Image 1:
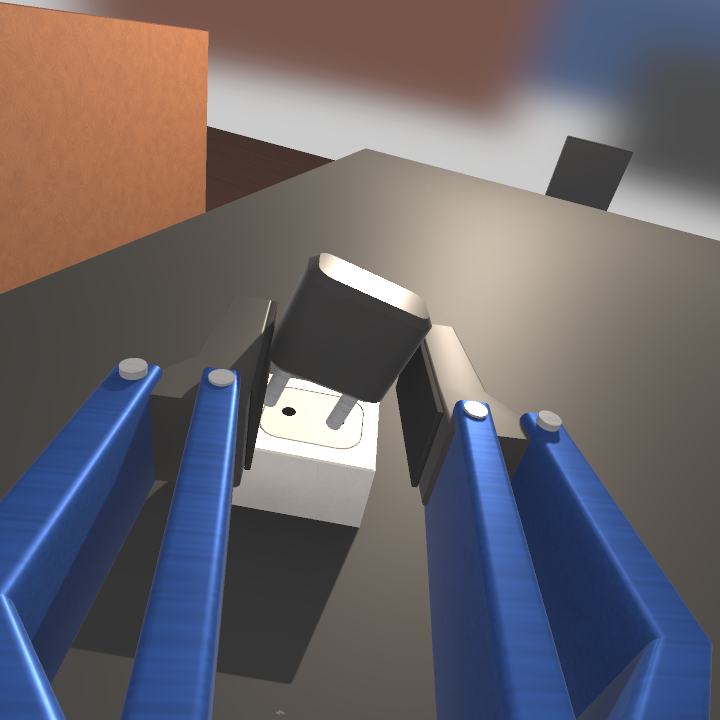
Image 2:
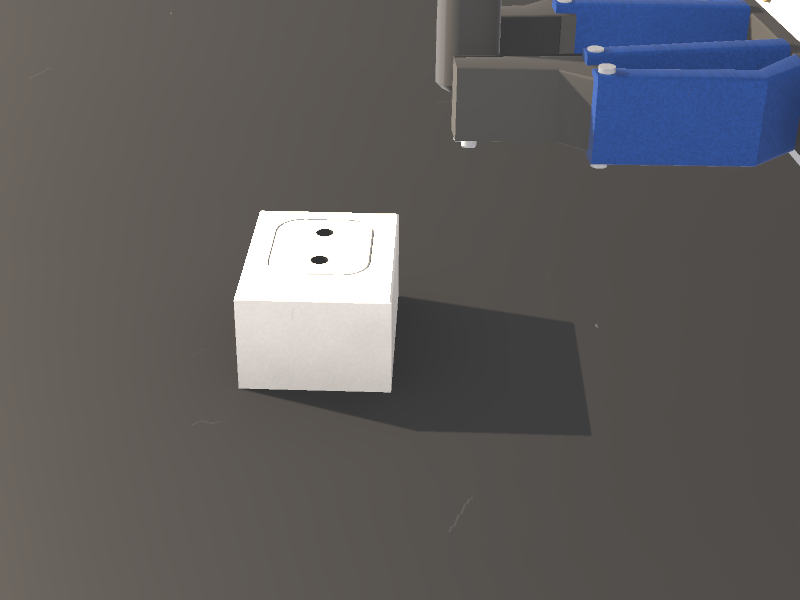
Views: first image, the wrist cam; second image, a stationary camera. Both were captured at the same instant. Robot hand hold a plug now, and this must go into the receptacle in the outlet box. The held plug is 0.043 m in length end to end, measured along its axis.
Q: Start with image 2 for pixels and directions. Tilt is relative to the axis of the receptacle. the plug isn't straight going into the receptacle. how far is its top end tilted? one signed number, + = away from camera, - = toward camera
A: +16.6°
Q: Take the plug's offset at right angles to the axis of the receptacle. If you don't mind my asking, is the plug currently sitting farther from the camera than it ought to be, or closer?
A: closer
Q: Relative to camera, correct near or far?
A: Far
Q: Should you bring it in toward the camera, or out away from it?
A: Out away from it
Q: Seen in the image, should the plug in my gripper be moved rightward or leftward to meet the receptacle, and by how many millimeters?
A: Leftward, 42.5 mm
